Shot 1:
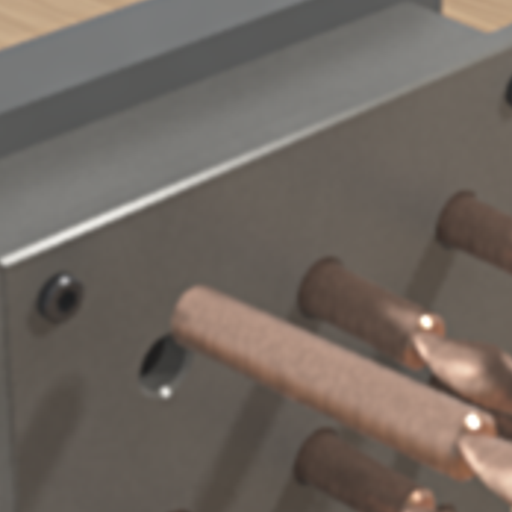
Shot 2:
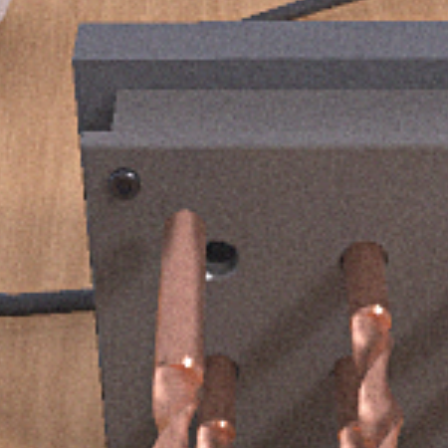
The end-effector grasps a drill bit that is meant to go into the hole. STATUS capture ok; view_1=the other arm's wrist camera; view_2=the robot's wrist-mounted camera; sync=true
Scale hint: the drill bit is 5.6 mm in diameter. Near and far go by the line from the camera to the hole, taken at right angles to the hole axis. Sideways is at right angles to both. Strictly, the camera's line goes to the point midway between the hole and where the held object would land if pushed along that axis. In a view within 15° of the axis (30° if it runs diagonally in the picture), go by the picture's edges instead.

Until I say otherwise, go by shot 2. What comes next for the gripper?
Tilt the drill bit's tail end 4 degrees to the far side, pivoting on its leading end. Shift the drill bit 4.5 mm right and 10.6 mm to the far side. Then guide it straight in.
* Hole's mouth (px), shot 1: [166, 364]
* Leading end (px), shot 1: [191, 314]
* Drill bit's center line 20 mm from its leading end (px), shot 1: [361, 394]
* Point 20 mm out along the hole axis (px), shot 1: [321, 456]
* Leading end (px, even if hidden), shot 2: [184, 227]
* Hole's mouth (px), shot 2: [217, 260]
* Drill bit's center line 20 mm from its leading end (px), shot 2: [180, 316]
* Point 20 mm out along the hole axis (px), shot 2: [215, 353]
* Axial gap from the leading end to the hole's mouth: 8.0 mm
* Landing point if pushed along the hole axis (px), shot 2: [186, 193]
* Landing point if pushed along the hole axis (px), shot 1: [129, 279]
